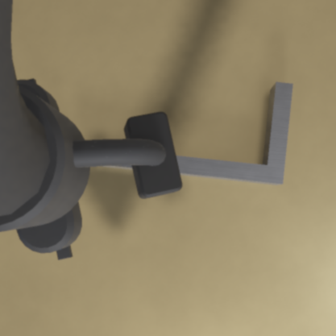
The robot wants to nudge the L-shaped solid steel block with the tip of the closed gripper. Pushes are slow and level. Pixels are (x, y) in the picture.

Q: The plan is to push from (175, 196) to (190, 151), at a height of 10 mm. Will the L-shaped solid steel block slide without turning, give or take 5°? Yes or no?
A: No
